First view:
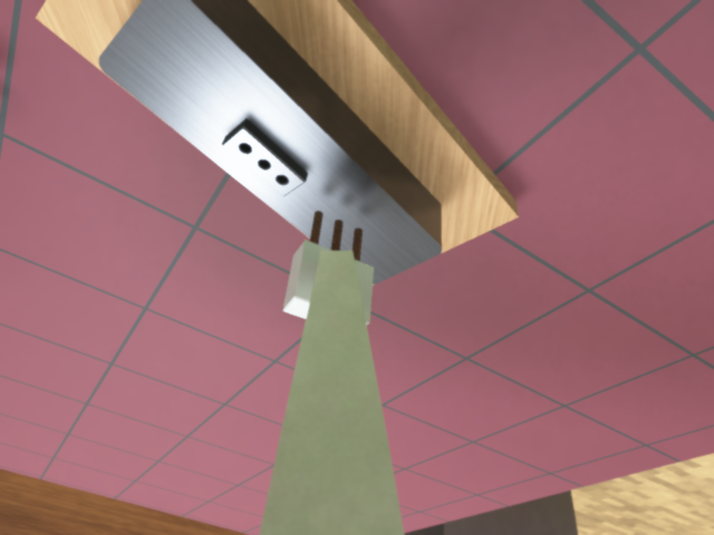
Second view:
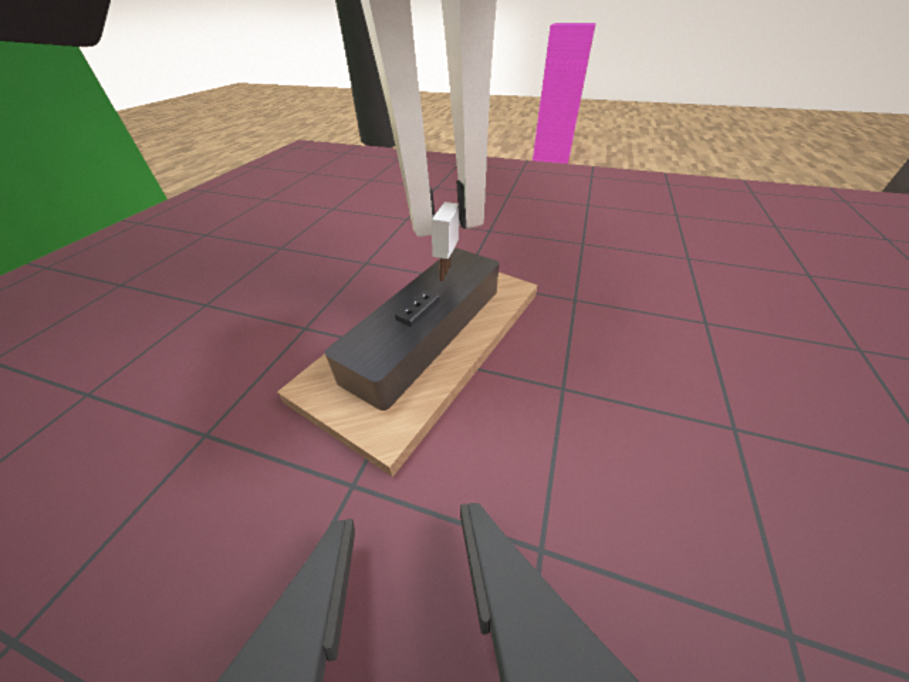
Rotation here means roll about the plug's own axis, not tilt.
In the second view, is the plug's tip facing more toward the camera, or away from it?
away

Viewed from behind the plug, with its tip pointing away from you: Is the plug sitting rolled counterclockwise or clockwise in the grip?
clockwise

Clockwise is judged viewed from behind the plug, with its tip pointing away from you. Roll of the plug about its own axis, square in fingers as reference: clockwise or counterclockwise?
clockwise

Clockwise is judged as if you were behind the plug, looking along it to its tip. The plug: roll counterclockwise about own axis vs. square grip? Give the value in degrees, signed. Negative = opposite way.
-29

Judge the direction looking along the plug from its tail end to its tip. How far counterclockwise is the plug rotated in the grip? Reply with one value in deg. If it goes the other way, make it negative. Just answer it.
-29
